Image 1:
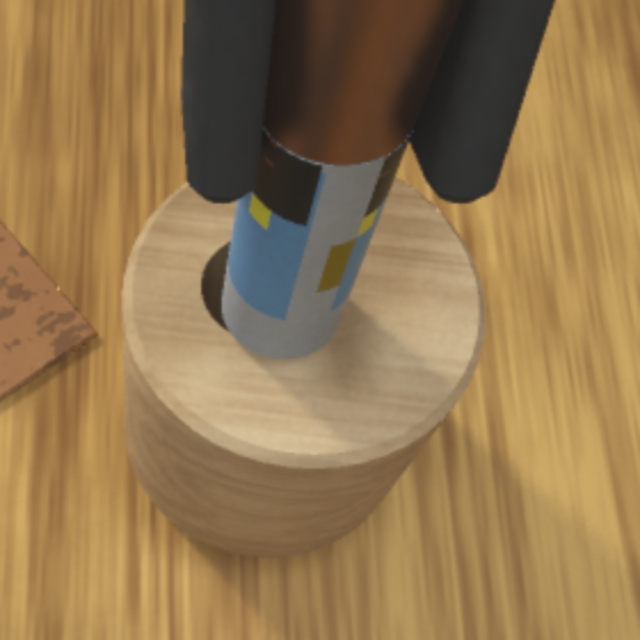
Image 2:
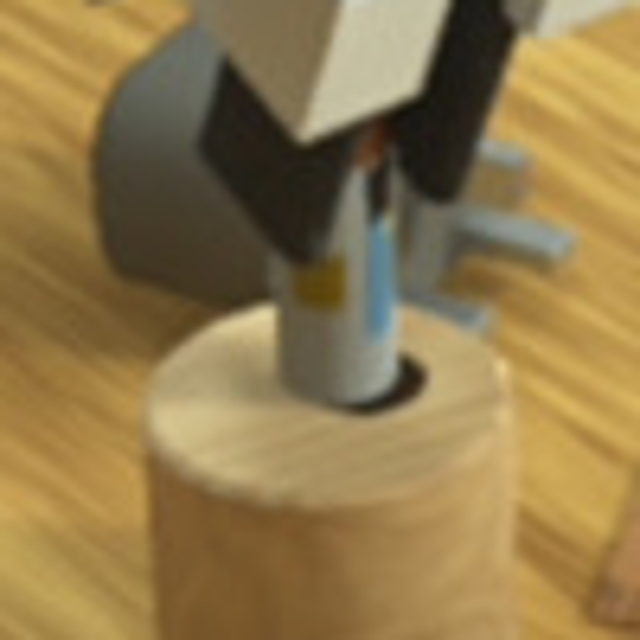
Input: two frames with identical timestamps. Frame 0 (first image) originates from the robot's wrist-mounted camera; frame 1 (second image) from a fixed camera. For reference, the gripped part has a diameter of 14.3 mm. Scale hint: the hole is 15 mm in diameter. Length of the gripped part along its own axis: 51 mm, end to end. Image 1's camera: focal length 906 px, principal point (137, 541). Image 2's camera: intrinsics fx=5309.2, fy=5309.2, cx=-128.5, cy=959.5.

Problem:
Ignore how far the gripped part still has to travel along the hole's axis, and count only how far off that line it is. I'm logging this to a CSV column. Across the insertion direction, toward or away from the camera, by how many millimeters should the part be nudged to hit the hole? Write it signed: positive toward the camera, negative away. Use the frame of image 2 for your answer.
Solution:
1
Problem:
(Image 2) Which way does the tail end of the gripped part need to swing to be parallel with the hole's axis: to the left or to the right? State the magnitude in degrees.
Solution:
Left, 1°
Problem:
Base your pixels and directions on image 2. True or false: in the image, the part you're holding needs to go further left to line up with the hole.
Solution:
False
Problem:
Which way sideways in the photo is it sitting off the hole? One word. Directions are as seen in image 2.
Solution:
left
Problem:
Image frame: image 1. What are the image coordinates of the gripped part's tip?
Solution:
(280, 308)
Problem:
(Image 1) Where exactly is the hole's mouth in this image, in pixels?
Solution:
(262, 287)
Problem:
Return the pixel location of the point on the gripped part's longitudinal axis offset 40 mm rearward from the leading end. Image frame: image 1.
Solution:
(356, 21)
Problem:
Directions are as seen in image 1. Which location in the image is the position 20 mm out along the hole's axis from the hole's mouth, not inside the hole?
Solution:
(289, 174)
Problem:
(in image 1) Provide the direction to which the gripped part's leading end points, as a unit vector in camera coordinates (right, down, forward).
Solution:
[0.00, 0.32, 0.95]
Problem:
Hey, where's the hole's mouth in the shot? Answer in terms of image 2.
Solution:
(365, 380)
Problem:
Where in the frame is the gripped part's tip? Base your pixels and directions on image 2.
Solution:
(335, 374)
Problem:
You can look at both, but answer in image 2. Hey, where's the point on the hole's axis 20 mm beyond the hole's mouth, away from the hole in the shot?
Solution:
(360, 237)
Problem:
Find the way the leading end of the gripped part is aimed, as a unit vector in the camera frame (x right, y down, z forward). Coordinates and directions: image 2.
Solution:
[0.07, 0.76, 0.64]
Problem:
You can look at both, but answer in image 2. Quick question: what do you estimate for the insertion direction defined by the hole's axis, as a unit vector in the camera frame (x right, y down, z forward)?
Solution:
[0.09, 0.77, 0.63]
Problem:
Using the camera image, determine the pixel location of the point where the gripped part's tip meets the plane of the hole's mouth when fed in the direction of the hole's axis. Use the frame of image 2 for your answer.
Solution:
(336, 376)
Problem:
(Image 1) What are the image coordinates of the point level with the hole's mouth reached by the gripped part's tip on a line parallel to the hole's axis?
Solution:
(280, 310)
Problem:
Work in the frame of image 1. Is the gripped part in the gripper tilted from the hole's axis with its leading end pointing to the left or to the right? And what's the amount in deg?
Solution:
Right, 1°
